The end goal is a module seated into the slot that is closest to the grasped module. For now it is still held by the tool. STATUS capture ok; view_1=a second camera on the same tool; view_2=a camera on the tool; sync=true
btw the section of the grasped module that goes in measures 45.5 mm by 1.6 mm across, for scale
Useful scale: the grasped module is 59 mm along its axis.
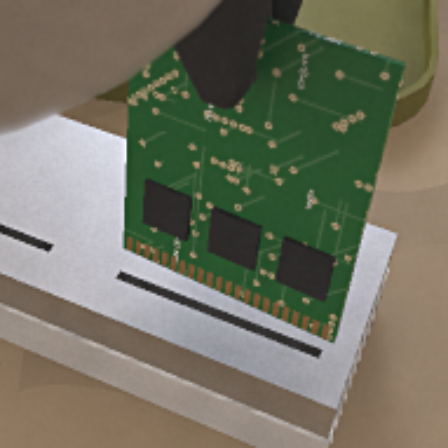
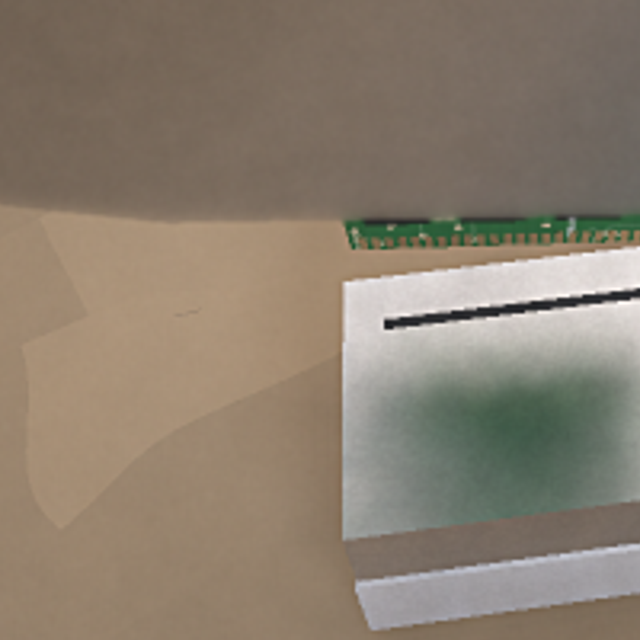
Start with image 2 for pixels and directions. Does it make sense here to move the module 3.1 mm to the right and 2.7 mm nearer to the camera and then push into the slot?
Not yet. Tilt the module's top 12.8° further from the camera, pivoting on its leading end. Twist it 4.9° anticlockwise, as seen from its top. Then make that move, and slide it straight in.
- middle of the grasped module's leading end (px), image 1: (225, 292)
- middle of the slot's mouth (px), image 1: (216, 313)
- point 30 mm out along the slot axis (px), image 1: (218, 226)
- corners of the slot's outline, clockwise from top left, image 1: (120, 270), (322, 349), (319, 358), (115, 278)
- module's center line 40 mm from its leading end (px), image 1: (248, 119)
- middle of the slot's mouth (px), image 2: (524, 307)
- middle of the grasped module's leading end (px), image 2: (499, 241)
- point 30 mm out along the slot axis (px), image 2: (515, 184)
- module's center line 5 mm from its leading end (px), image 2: (498, 226)
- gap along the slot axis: 14.2 mm
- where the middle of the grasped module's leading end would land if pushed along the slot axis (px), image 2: (504, 295)
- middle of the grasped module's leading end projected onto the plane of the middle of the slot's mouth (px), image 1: (224, 329)
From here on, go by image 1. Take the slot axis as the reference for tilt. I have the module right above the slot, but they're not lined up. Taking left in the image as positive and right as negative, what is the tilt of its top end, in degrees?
-4.1°
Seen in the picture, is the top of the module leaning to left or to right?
right
